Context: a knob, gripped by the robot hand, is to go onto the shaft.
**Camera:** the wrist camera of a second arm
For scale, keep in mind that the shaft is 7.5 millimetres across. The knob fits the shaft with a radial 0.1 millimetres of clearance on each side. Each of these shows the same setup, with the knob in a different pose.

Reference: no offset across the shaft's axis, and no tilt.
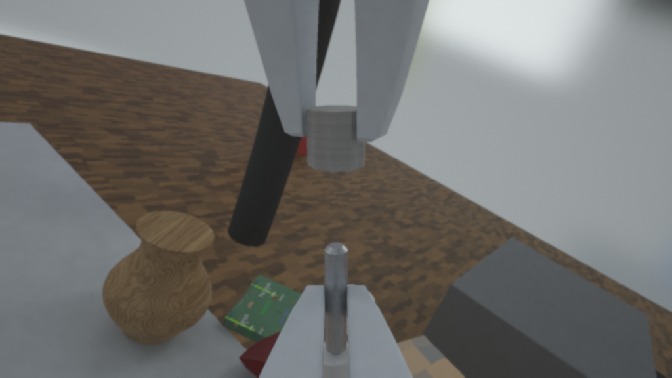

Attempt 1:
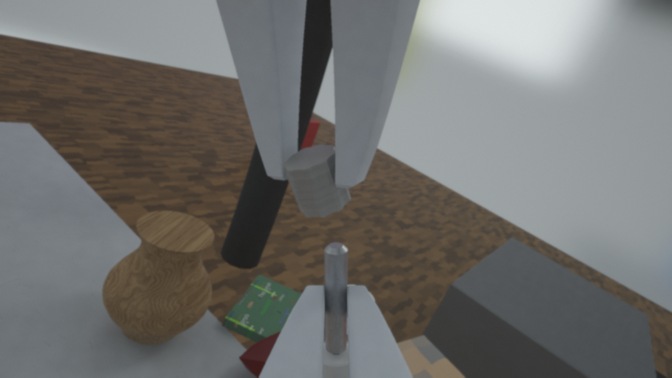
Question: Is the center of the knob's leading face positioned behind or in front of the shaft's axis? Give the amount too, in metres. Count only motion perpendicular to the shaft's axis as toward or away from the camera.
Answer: 0.005 m behind

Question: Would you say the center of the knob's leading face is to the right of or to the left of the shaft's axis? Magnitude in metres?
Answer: 0.003 m left

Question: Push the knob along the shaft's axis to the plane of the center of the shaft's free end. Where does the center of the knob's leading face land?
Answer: (326, 239)

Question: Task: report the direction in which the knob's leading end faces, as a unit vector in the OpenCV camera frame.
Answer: [0.29, 0.85, 0.45]

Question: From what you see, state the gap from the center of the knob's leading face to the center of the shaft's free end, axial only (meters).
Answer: 0.013

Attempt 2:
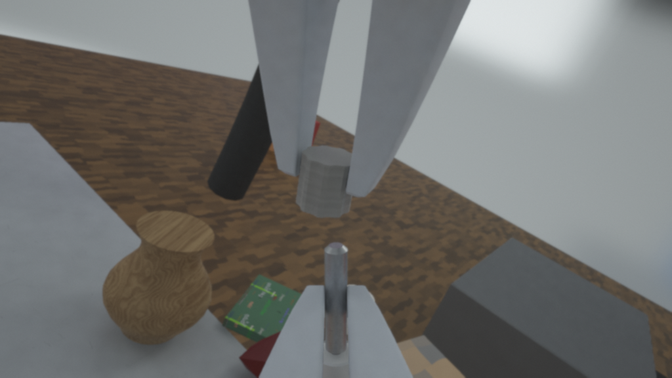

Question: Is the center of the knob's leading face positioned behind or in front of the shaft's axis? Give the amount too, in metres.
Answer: 0.002 m behind

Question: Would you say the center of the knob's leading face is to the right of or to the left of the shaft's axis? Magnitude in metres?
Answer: 0.004 m left

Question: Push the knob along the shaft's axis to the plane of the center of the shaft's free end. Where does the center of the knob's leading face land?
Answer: (323, 242)

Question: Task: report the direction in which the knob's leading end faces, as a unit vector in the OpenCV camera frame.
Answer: [-0.15, 0.90, 0.41]

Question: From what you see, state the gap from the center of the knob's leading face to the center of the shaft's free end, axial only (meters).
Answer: 0.013
